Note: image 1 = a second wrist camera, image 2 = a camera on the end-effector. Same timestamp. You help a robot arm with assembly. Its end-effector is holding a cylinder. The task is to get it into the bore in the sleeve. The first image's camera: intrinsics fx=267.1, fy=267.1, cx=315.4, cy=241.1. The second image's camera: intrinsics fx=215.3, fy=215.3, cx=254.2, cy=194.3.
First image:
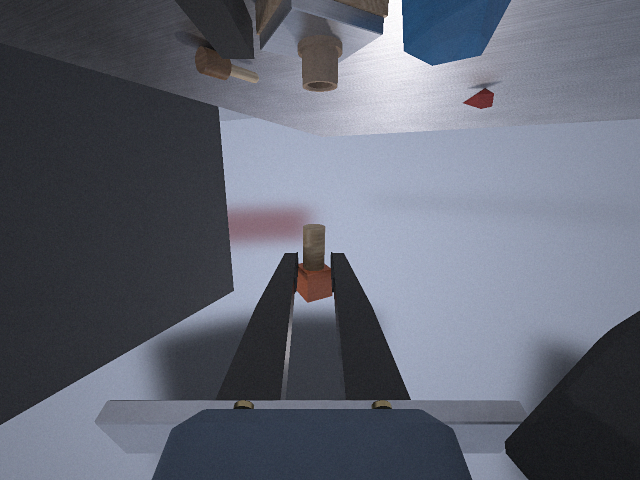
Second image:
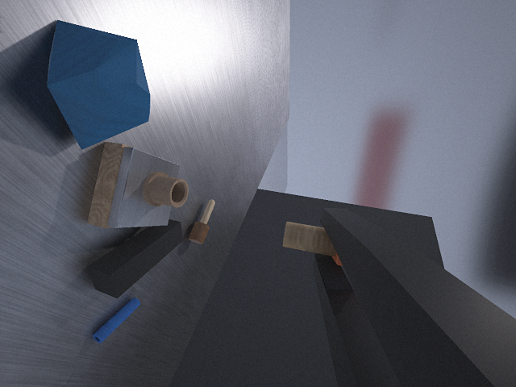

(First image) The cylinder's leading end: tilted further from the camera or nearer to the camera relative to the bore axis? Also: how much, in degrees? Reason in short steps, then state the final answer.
Leading end at (314, 226)
30 mm back along its center line: (313, 279)
If it were straight, that would be at (314, 281)
The difference has a component of 1.8 px further from the camera
At about 0.74 px/mm, that's 1.8 / 0.74 = 2.4 mm
Its rear end leans asin(2.4 / 30) = 5° that way, so its leading end points nearer to the camera
=> Nearer, 5°
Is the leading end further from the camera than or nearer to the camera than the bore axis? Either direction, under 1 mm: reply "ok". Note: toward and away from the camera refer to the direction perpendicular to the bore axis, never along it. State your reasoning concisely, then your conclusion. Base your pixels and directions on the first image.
The first image: leading end at (314, 226), bore at (319, 86)
The second image: leading end at (284, 233), bore at (179, 193)
Let g be the gap along the axis, d the offset away from the first image's camera, and s the offset to the right in the first image
s ≈ -2.8 mm
In the first image it looks 61.2 mm out along the axis: 0.96 g + 0.27 d = 61.2
In the second image it looks 9.2 mm across the axis (down is positive): -0.48 d - 0.88 s = 9.2
Solving: g = 67.7 mm, d = -14.0 mm
=> Nearer
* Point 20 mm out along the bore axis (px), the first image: (319, 130)
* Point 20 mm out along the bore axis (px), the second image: (209, 198)
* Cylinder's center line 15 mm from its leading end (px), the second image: (318, 240)
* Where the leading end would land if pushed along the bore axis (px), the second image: (164, 207)
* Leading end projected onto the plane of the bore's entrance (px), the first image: (313, 77)
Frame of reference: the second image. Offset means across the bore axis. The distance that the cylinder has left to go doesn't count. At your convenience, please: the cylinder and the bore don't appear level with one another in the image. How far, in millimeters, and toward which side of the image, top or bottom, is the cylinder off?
Toward the bottom, 9.7 mm
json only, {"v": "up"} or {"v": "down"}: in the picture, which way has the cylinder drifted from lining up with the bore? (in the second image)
{"v": "down"}
